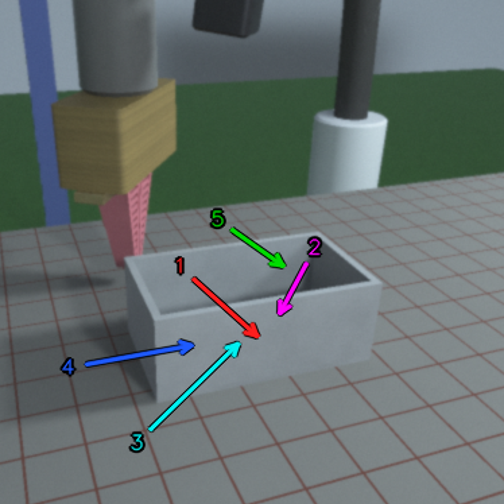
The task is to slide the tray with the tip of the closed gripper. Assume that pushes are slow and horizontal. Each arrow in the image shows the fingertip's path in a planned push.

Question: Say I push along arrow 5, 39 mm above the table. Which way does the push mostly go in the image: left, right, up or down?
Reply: right

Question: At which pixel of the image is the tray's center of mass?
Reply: (246, 316)

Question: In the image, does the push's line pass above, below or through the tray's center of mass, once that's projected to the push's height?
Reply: Above it

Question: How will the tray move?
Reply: It slides, and turns clockwise by about 20° (seen from above).
